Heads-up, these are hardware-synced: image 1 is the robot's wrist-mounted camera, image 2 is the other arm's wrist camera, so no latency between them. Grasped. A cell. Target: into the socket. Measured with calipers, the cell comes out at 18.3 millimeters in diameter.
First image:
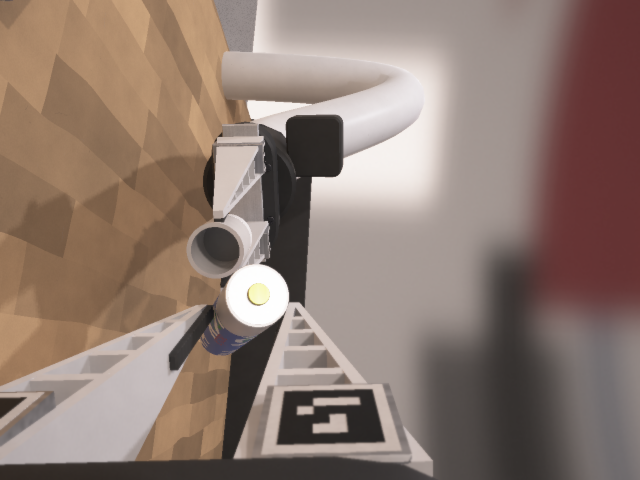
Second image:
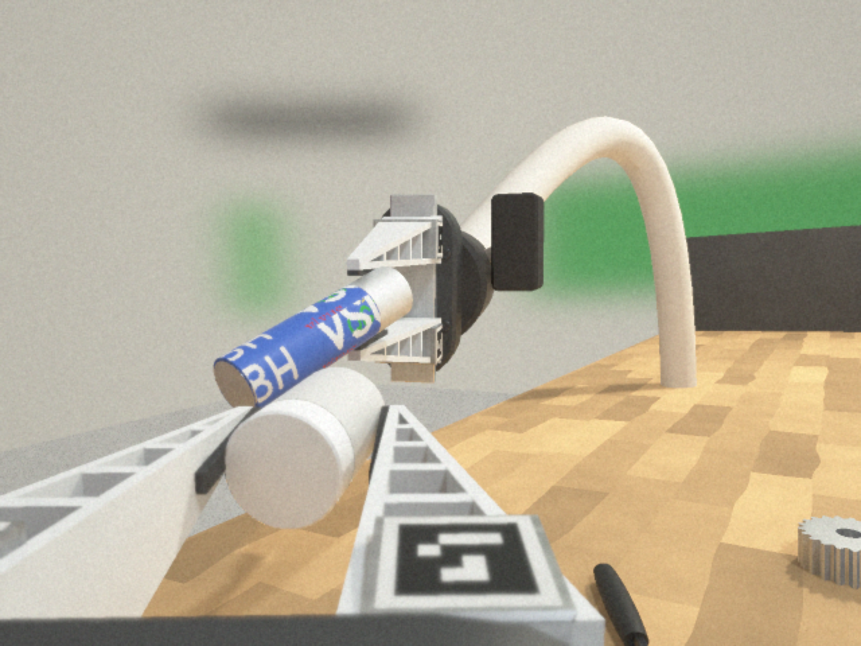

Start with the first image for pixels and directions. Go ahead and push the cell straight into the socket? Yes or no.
No. Swing the cell's tail end 18° left and 29° down in the image, pivoting on its leading end. Move the cell 3.1 mm left and 31.9 mm up in the image. Then guide it straight in.
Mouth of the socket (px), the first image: (215, 250)
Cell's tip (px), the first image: (221, 332)
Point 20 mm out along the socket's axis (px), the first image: (205, 261)
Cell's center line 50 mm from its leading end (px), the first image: (247, 306)
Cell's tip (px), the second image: (234, 388)
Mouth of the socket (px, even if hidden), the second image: (339, 414)
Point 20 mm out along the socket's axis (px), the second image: (361, 392)
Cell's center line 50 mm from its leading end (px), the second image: (361, 309)
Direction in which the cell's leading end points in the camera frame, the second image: [-0.60, 0.43, -0.67]
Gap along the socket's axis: 9.6 mm
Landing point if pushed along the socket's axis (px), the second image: (216, 398)
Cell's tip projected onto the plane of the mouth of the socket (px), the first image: (225, 324)
